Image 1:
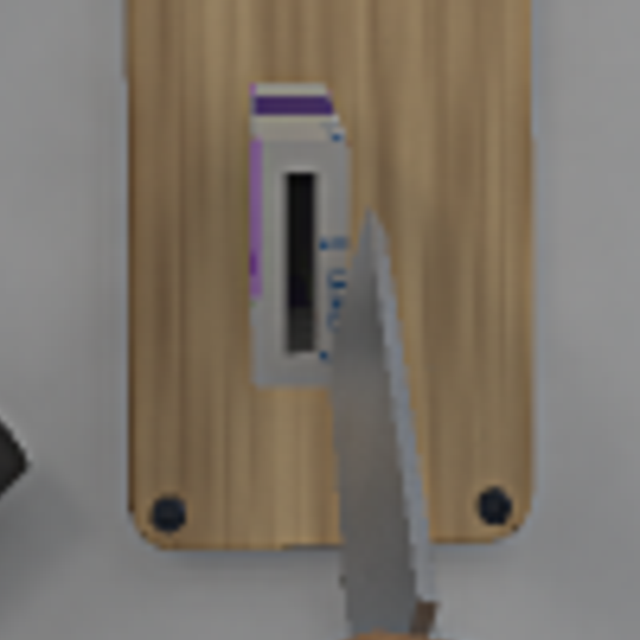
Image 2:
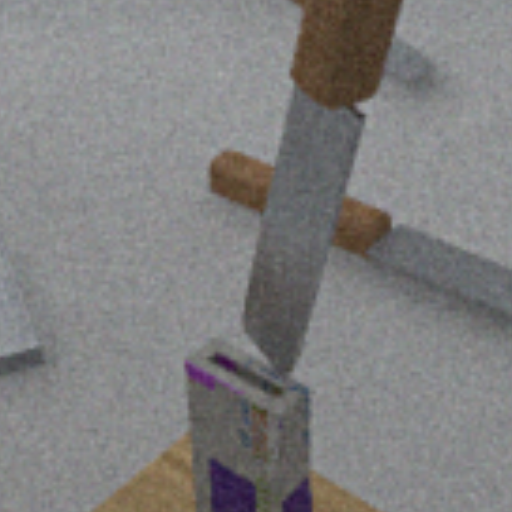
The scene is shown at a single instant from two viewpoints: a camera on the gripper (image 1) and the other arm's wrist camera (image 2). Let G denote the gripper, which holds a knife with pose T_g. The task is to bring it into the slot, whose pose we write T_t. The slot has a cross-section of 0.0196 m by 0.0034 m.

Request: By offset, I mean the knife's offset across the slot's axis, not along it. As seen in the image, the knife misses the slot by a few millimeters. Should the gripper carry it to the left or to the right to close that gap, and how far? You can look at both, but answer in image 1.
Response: To the left, 6 mm
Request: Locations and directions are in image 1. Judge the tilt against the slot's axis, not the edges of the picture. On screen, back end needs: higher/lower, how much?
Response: Higher, 15°
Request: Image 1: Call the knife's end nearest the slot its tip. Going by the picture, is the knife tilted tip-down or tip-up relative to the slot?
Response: tip-up
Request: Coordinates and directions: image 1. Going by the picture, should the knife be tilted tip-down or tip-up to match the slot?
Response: tip-down
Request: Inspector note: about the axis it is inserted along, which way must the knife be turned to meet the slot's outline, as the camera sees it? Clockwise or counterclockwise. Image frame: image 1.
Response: counterclockwise
